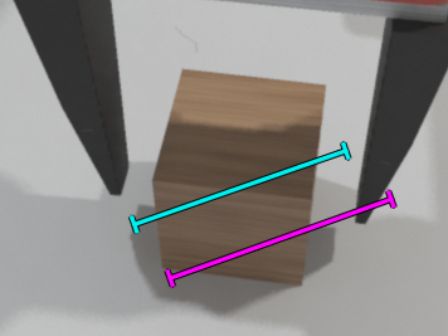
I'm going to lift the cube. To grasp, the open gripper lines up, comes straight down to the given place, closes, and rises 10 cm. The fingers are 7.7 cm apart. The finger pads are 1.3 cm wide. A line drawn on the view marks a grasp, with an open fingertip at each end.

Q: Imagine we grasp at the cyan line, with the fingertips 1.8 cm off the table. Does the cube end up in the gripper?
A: Yes.
